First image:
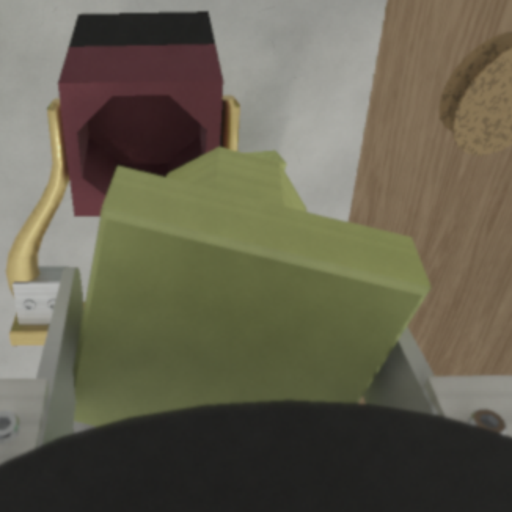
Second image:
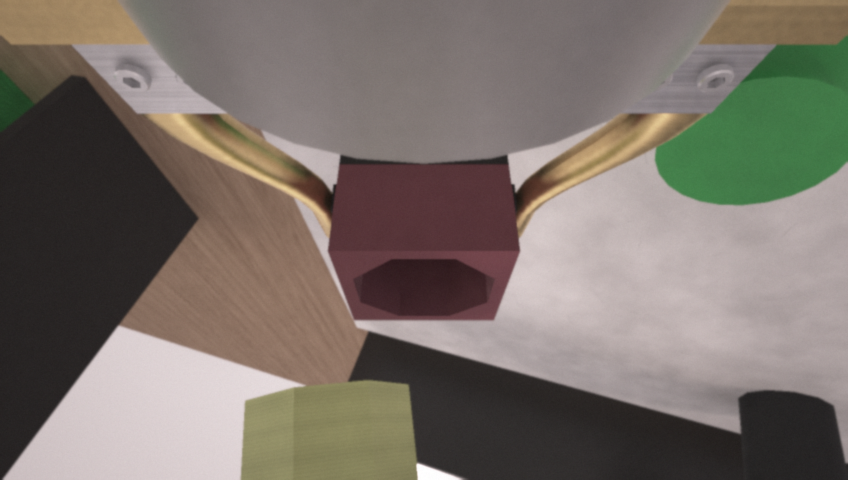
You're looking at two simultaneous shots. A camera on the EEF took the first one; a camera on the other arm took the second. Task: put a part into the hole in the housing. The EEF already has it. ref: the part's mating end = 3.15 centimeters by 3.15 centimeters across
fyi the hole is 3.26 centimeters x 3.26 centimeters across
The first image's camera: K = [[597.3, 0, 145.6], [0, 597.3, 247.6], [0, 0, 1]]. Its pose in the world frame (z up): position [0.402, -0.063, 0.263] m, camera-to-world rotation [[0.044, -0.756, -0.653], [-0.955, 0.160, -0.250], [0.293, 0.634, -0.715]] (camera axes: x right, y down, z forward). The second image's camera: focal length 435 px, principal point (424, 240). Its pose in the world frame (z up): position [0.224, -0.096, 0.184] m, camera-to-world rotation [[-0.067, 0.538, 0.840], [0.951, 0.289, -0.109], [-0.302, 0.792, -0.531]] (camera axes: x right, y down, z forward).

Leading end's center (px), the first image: (228, 215)
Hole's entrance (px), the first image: (142, 154)
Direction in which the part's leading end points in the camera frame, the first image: [0.14, -0.57, 0.81]
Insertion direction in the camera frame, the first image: [0.01, -0.63, 0.77]
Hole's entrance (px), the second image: (423, 291)
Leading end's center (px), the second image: (329, 397)
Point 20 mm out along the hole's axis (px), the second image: (423, 375)
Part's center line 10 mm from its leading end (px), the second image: (330, 449)
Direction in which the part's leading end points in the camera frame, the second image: [-0.13, -0.88, 0.45]
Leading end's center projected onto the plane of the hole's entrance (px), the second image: (341, 288)
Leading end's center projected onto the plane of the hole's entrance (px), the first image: (219, 158)
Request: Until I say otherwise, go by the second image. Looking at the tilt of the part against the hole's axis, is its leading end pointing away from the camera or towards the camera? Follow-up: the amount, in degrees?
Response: Towards, 4 degrees
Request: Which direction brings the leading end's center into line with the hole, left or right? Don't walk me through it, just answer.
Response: Right
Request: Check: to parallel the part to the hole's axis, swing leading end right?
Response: Yes
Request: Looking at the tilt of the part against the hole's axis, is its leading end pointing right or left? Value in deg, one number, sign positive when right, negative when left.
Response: -8
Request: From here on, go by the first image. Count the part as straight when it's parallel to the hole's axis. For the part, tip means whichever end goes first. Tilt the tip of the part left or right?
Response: Left
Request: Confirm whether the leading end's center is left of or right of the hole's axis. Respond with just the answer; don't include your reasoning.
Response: Right
